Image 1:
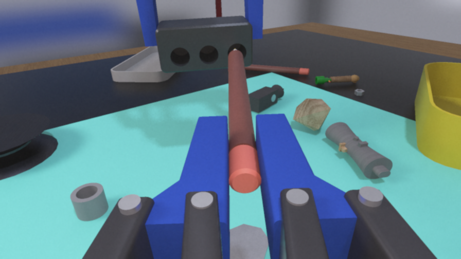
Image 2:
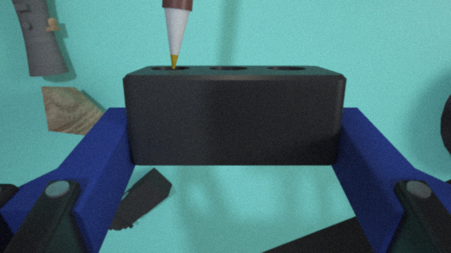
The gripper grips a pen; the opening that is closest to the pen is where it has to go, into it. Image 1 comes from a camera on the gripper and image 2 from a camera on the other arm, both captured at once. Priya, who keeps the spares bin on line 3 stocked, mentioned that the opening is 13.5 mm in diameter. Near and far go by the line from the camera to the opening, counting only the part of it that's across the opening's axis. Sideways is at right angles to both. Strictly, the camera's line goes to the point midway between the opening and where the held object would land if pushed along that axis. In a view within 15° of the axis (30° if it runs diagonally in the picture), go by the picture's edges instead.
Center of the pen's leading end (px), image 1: [235, 49]
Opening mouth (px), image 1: [237, 52]
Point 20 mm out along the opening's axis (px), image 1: [241, 61]
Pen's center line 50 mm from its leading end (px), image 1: [236, 73]
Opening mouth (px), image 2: [170, 68]
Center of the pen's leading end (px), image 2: [173, 68]
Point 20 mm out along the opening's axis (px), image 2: [167, 6]
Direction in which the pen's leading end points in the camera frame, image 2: [-0.12, 0.95, 0.30]
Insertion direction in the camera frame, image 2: [0.00, 0.96, 0.29]
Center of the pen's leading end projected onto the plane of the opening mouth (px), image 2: [173, 69]
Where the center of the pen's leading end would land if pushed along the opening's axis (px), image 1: [234, 49]
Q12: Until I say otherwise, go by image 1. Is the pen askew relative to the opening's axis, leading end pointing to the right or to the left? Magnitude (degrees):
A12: Right, 6°
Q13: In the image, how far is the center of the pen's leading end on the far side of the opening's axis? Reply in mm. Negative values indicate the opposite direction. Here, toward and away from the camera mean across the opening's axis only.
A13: -3.1
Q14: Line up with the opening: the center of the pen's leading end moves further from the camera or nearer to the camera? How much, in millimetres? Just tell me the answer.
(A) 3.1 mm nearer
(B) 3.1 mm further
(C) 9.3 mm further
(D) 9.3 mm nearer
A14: B
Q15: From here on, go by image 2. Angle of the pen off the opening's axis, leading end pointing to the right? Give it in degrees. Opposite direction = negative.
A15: -6
